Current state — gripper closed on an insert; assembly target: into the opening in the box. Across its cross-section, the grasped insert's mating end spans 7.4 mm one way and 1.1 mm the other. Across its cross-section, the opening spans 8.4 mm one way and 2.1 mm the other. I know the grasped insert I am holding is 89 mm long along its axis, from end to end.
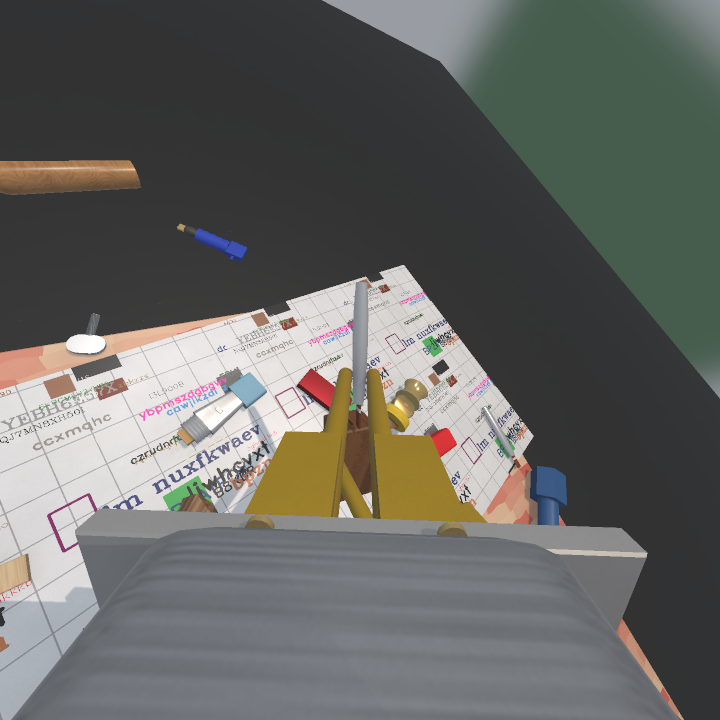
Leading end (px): (357, 426)
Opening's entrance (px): (350, 422)
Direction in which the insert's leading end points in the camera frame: [-0.02, 0.96, 0.27]
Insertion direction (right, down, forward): [-0.06, 0.96, 0.27]
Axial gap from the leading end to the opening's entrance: 3 mm
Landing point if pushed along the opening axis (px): (357, 430)
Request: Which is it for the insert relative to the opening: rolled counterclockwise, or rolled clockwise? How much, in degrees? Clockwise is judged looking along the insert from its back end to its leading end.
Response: Unclear from this view: probably between 34.0° clockwise and 7.0° counterclockwise. I'd look again from closer, or from another side.
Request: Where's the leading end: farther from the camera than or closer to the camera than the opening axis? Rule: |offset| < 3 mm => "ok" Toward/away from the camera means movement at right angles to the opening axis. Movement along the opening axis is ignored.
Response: Closer
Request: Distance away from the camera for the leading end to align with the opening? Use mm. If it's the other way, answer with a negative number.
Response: 10
